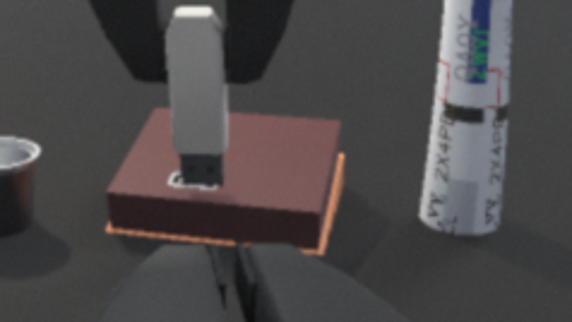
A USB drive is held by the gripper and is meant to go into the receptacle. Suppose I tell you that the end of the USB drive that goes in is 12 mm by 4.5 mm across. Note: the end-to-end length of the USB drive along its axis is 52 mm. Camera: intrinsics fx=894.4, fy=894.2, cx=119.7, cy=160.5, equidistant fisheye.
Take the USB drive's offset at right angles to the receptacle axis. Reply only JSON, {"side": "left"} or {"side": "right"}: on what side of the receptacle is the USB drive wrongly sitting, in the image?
{"side": "right"}
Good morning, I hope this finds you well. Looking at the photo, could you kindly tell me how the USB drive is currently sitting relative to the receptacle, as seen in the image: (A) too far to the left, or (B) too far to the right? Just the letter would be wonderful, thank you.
B
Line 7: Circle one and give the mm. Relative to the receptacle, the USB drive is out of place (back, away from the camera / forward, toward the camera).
Forward, toward the camera, 5.4 mm
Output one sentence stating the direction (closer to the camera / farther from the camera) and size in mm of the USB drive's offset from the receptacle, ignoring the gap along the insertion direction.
The USB drive is 5.4 mm closer to the camera.
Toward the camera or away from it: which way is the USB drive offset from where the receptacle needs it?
Toward
